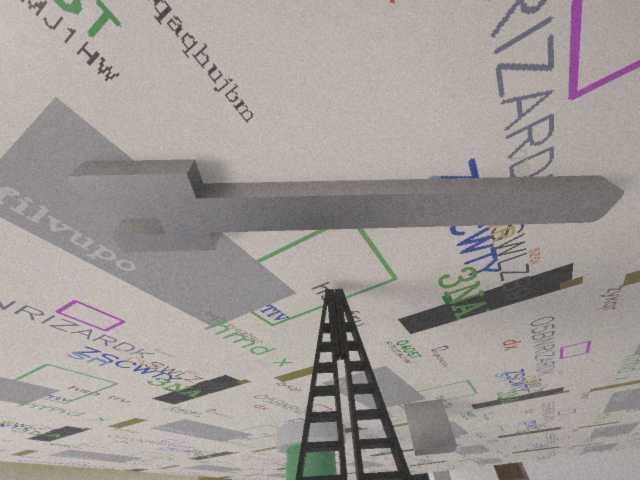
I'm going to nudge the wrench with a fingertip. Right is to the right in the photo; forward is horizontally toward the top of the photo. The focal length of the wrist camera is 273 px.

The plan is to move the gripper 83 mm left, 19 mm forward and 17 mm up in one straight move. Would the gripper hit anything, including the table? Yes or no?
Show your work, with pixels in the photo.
Path of the gripper's tip: [333, 292] to [132, 307]
Height above the table: 4 mm to 21 mm
Nothing is in the way.
Answer: No
